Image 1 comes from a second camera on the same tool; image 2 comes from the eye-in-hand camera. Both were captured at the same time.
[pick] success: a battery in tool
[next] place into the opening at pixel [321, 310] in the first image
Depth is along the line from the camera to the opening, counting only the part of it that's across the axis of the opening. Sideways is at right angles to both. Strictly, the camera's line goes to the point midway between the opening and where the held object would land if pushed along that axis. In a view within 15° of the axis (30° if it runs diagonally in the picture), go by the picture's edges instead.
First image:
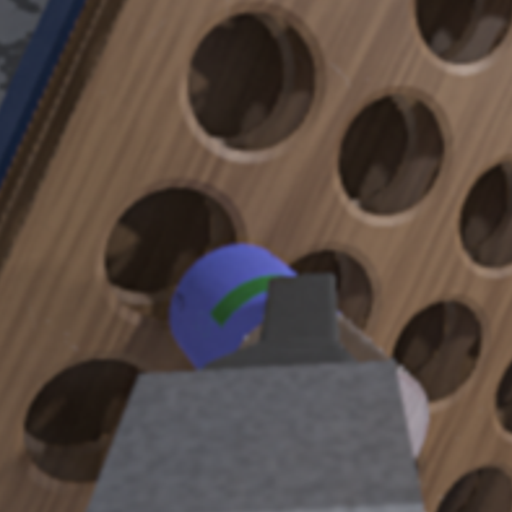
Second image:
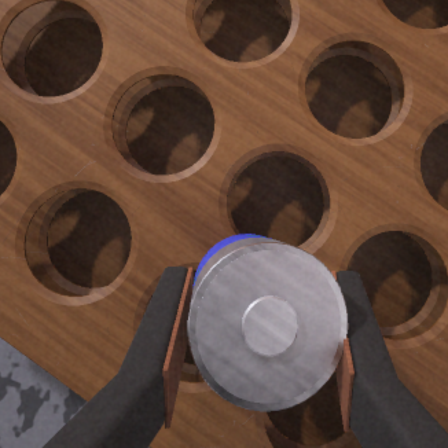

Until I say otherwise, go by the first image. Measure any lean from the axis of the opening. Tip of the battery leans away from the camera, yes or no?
No
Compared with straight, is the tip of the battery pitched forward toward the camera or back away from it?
The tip is pitched forward toward the camera.
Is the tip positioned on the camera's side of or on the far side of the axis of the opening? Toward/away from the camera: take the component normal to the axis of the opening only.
camera's side
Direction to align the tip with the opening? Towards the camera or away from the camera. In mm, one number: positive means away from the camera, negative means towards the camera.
19.2
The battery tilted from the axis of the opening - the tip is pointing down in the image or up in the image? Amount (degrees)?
up, 3°
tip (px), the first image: (230, 303)
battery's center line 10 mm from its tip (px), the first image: (251, 326)
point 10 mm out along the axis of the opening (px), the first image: (343, 327)
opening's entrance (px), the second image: (278, 202)
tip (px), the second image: (246, 287)
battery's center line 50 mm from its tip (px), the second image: (269, 324)
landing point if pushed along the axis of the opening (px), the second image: (246, 286)
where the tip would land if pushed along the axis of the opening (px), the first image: (228, 301)
